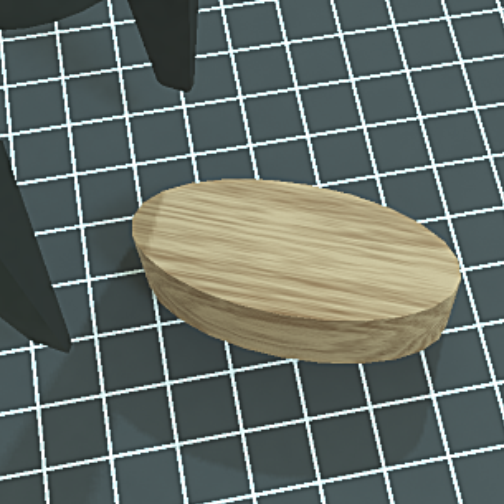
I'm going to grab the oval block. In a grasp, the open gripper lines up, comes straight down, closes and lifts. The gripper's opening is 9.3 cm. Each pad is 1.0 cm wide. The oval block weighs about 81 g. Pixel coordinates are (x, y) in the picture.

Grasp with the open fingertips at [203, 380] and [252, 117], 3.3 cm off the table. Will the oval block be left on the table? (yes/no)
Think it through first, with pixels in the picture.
Way in: clear.
The fingers overlap it by 0.4 cm from their tips.
Width at the pads: 4.2 cm
Once gripped, the pads press on it about 10° from head-on.
Weight: about 81 g
Center of mass: [295, 273], 2.1 cm horizontally from the middle of where it's gripped
The pads can hold that.
Answer: no
